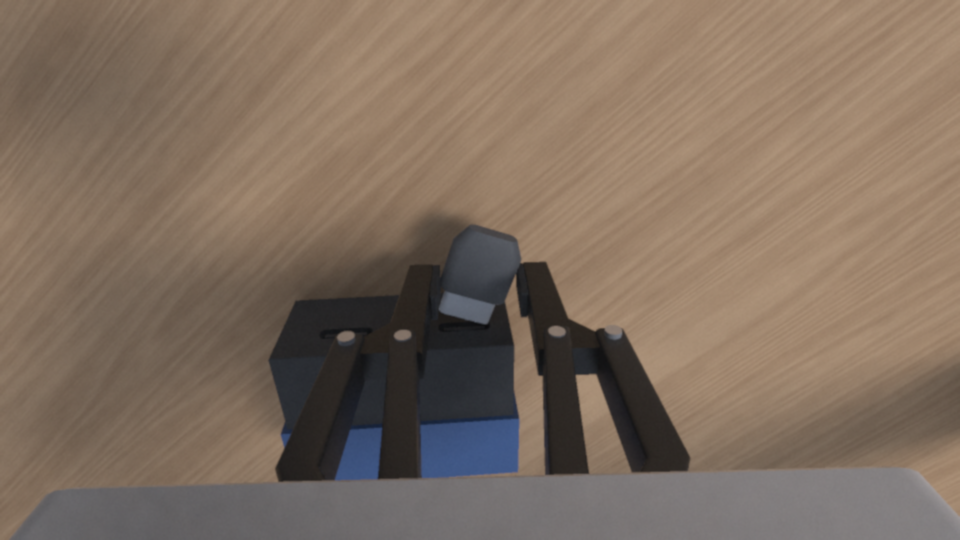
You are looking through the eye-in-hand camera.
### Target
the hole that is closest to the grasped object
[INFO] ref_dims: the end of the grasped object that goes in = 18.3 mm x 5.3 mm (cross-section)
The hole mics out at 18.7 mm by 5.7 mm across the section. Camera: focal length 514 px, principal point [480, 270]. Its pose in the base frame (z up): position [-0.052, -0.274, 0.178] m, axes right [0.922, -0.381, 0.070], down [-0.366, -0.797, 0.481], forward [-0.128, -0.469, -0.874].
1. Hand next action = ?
Tilt the grasped object's back end 19° left, pivoting on its tip. Twist it 3° counterclockwise, as seen from its back end. Move the grasped object 0.9 mm toward the camera. Then guide it straight in.
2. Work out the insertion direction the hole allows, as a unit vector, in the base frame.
[-0.36, -0.93, 0.00]
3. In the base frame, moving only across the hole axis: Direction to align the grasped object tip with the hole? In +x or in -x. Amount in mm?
0.0 mm
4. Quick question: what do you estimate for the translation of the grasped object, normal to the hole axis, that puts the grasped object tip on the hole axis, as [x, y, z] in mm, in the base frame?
[0.0, 0.0, 0.9]
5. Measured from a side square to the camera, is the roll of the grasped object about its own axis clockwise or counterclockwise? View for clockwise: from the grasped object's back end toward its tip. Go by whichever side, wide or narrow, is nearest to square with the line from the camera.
Counterclockwise
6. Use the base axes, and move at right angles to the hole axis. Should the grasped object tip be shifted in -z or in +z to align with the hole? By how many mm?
+z, 0.9 mm
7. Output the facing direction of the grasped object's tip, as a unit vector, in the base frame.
[-0.65, -0.76, 0.02]
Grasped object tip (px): [463, 315]
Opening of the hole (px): [464, 326]
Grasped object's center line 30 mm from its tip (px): [490, 241]
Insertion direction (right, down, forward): [0.02, 0.88, 0.48]
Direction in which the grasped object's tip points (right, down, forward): [-0.31, 0.85, 0.42]
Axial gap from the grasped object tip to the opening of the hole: 4.2 mm
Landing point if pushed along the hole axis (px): [464, 324]
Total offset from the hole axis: 0.9 mm
